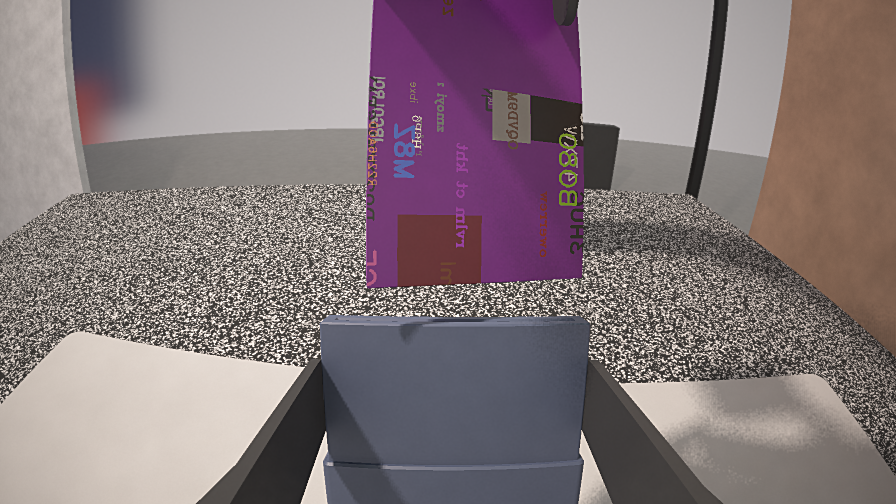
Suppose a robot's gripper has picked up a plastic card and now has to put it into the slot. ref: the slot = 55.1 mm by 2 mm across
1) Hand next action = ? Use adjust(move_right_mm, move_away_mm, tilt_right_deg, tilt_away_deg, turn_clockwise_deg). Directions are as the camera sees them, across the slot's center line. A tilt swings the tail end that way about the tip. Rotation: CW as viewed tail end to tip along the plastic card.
adjust(-6.6, 0.7, 0, 0, 20)
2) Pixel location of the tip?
(485, 283)
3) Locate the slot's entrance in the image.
(455, 320)
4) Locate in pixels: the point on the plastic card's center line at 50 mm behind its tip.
(486, 66)
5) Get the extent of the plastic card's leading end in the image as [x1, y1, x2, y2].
[372, 278, 577, 288]
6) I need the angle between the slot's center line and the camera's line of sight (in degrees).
78°
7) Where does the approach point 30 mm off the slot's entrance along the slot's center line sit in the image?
(456, 189)
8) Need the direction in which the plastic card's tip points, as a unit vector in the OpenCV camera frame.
[-0.01, 1.00, 0.07]
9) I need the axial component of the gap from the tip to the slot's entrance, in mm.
9 mm
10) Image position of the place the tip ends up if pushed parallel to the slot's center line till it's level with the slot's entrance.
(484, 321)
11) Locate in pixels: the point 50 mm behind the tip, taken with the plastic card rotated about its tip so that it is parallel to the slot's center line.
(486, 66)
